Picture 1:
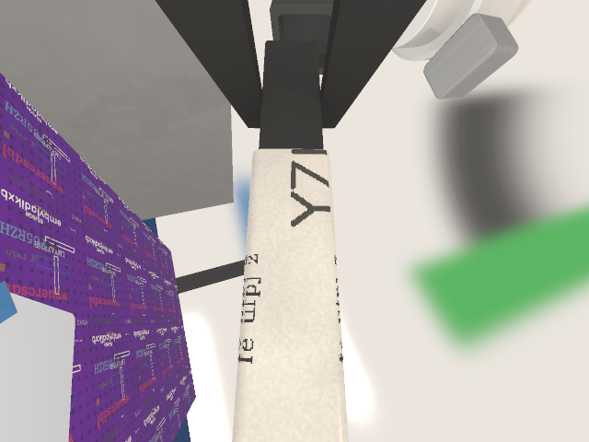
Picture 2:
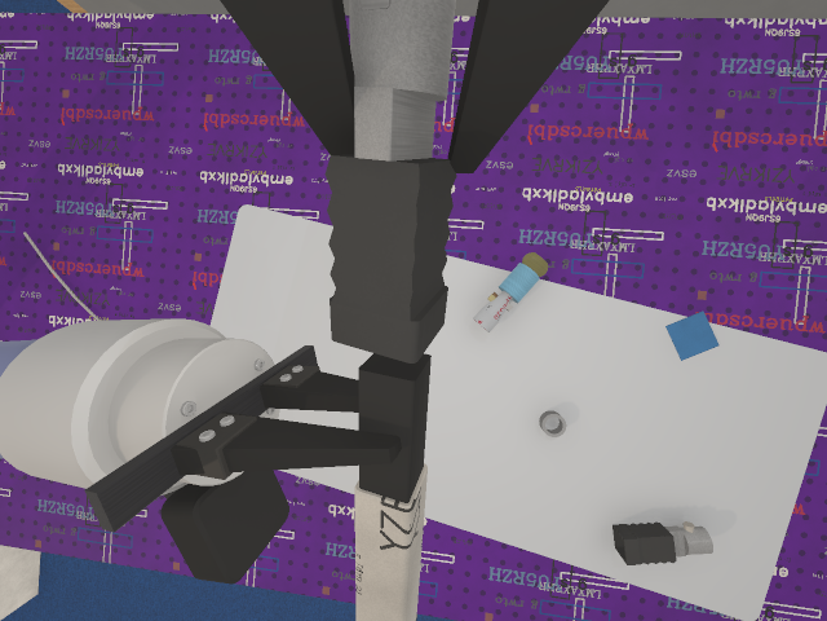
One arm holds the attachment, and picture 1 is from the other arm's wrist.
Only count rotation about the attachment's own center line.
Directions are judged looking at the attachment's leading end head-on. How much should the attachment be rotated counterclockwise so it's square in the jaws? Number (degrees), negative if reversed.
-22.8
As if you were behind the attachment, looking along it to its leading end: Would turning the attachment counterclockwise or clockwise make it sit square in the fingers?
counterclockwise
